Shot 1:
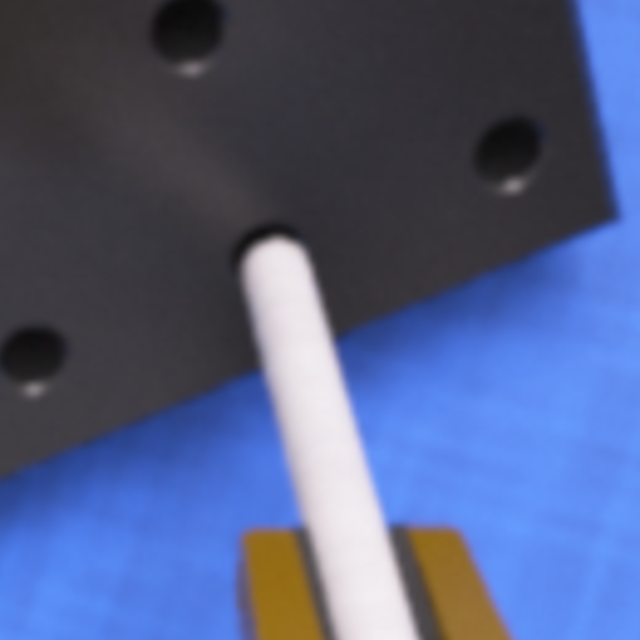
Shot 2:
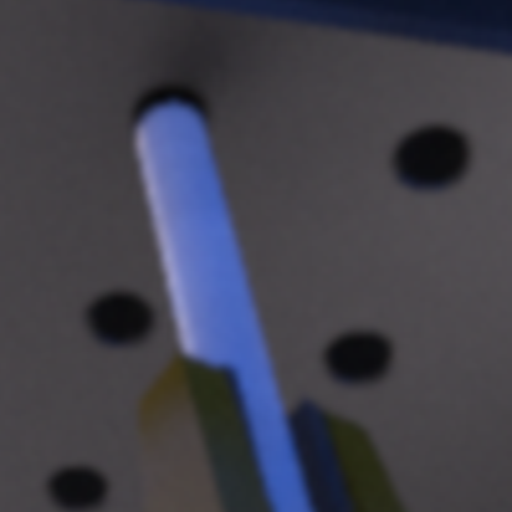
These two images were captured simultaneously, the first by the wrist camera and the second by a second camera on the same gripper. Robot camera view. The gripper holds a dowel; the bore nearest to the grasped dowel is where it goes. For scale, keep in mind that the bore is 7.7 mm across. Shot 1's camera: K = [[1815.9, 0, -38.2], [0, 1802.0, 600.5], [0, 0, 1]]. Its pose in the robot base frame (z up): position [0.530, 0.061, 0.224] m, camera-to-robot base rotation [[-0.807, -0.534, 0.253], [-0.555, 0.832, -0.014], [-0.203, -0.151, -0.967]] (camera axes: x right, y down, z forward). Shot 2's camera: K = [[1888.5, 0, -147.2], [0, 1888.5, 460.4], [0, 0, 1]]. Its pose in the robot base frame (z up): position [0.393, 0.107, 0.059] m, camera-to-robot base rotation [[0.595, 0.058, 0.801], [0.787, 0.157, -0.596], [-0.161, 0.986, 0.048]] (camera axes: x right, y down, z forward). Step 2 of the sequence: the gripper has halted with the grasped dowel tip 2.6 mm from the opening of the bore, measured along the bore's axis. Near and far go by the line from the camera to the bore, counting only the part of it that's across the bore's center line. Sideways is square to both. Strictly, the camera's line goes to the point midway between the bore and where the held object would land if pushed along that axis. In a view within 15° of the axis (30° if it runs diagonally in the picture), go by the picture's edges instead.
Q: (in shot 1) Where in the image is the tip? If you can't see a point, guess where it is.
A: (274, 267)
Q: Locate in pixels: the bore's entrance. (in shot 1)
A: (267, 258)
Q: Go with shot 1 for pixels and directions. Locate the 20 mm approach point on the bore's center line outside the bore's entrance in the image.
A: (318, 343)
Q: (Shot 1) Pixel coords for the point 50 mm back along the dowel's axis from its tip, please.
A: (351, 559)
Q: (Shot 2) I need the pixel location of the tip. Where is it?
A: (169, 131)
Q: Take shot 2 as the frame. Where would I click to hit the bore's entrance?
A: (171, 117)
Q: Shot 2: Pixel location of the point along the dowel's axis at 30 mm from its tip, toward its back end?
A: (212, 301)
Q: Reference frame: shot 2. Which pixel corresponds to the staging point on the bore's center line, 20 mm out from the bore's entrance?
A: (168, 226)
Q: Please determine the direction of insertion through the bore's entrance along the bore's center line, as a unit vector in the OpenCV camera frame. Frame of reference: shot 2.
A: [0.14, -0.68, 0.72]
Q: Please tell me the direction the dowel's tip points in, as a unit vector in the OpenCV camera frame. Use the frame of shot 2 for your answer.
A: [-0.01, -0.67, 0.75]
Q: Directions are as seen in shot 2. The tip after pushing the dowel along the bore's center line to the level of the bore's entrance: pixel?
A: (169, 118)
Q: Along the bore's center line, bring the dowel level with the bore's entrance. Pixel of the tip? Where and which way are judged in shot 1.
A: (267, 257)
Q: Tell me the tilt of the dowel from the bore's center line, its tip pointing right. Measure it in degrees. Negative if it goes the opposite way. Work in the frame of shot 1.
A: 9
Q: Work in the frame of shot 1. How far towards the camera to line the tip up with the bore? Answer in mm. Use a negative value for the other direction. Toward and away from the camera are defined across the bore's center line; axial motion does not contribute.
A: -0.1
